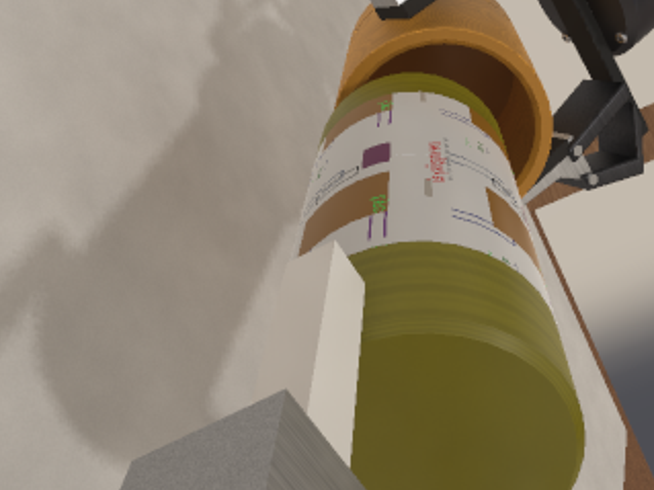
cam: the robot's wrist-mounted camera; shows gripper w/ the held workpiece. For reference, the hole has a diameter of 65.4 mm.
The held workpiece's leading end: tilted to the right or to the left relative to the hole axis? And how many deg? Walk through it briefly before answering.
Leading end at (412, 157)
50 mm back along its center line: (414, 231)
If it were straight, that would be at (414, 231)
The difference has a component of 0.0 px to the left
At about 3.49 px/mm, that's 0.0 / 3.49 = 0.0 mm
Its rear end leans asin(0.0 / 50) = 0° that way
=> 0°
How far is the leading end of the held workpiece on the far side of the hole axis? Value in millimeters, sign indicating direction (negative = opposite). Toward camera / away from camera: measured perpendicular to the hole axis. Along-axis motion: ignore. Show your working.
Leading end at (412, 157), hole at (443, 135)
Gap along the axis ≈ 3.1 mm
Pushed straight in, it lands at (412, 154)
Its miss has a component of 16.6 px further from the camera
Scale that way ≈ 2.61 px/mm
Offset = 16.6 / 2.61 = 6.4 mm
=> +6.4
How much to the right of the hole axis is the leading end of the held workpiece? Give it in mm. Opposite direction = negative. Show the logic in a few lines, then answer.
Leading end at (412, 157), hole at (443, 135)
Gap along the axis ≈ 3.1 mm
Pushed straight in, it lands at (412, 154)
Its miss has a component of 32.3 px to the left
Scale that way ≈ 2.86 px/mm
Offset = 32.3 / 2.86 = 11.3 mm
=> -11.3
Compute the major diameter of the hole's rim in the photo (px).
187
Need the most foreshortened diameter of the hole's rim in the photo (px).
171
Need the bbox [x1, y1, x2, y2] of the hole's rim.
[349, 46, 535, 216]
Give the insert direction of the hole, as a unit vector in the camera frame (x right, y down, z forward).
[-0.09, -0.38, 0.92]
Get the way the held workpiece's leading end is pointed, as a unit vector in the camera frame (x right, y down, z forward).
[-0.09, -0.38, 0.92]
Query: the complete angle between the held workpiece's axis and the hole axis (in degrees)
0
